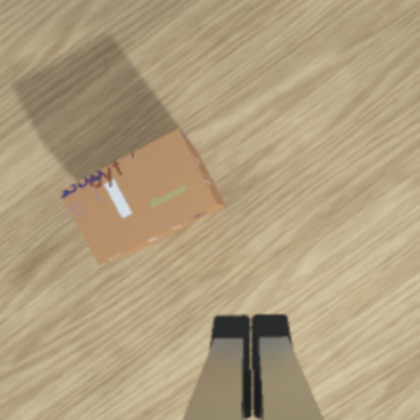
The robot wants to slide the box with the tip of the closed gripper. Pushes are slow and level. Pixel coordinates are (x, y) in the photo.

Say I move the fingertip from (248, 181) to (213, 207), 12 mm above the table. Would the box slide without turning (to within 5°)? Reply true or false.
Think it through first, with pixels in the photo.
In the photo, it goes mostly left.
The center of mass is at (155, 199). Projected to the push's height, it's at (165, 200).
The push's line passes below the center of mass.
Pushing left, below the center of mass, turns it clockwise.
Answer: false
